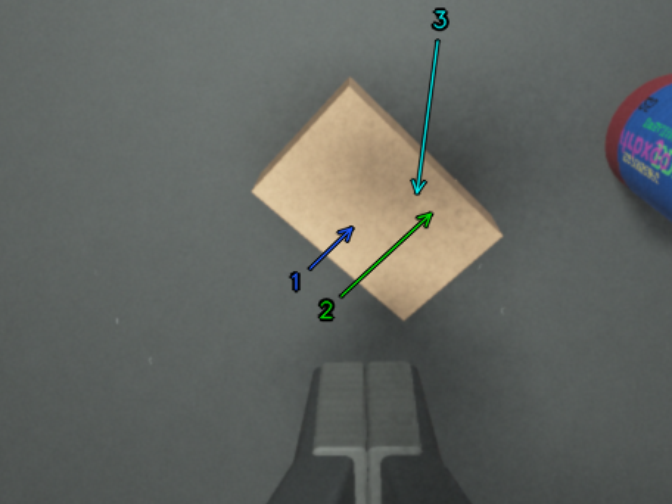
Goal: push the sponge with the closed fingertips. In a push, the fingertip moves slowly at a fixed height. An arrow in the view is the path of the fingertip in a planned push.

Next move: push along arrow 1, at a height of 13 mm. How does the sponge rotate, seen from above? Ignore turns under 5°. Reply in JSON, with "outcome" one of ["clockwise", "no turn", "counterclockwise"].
{"outcome": "no turn"}
